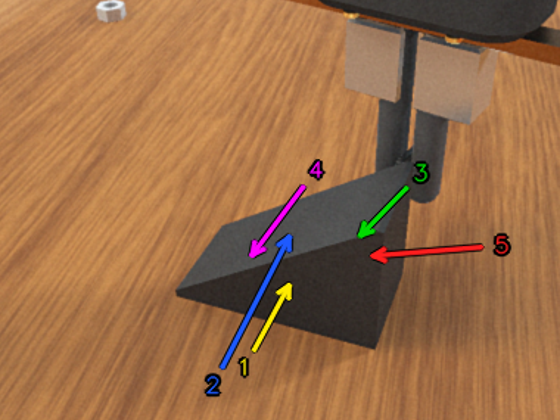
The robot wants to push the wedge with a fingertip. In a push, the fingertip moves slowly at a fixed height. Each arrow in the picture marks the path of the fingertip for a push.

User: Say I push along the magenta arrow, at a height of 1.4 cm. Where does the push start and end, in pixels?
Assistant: From (303, 187) to (252, 254)

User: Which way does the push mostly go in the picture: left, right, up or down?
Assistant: down

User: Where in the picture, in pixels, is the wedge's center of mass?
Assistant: (319, 256)

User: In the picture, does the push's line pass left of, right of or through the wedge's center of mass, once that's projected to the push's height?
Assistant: Left of it

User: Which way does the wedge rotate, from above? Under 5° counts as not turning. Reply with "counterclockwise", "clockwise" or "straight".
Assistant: counterclockwise
